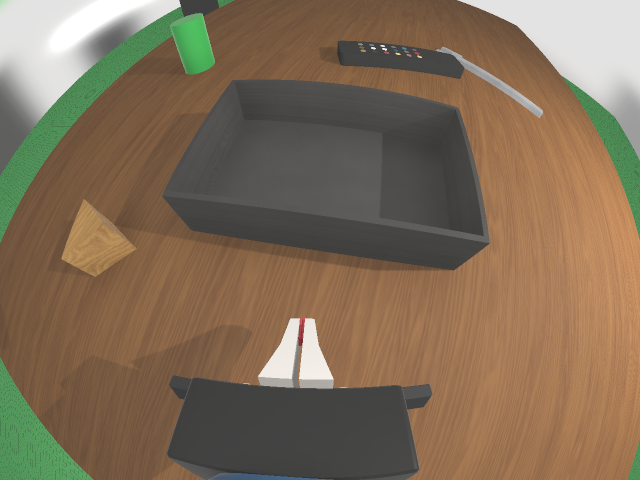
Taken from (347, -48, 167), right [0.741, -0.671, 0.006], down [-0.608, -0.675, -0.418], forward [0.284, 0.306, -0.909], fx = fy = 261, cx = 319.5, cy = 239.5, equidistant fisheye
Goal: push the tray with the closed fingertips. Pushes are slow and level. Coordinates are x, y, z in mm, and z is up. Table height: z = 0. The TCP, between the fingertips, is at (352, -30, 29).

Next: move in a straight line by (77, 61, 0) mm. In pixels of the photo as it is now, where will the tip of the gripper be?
(330, 172)

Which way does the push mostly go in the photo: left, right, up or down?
up

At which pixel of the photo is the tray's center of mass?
(332, 164)

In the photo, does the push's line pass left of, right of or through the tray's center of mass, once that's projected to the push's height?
Through it

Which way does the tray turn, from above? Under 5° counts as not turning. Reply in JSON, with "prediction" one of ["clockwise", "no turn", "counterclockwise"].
{"prediction": "no turn"}

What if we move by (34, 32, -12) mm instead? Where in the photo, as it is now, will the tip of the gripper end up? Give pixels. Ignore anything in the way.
(310, 248)

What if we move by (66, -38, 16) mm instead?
(446, 281)

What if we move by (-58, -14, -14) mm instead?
(245, 403)
